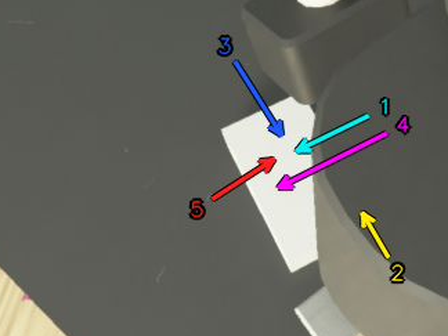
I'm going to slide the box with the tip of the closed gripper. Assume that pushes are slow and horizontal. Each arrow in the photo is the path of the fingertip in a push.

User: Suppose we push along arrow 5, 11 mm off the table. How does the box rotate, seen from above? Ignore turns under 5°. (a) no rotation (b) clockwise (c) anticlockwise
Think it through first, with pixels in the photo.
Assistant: The push goes from (213, 198) to (272, 160).
In the photo, it goes mostly right.
The center of mass is at (296, 179).
The push's line passes above the center of mass.
Pushing right, above the center of mass, turns it clockwise.
Answer: b
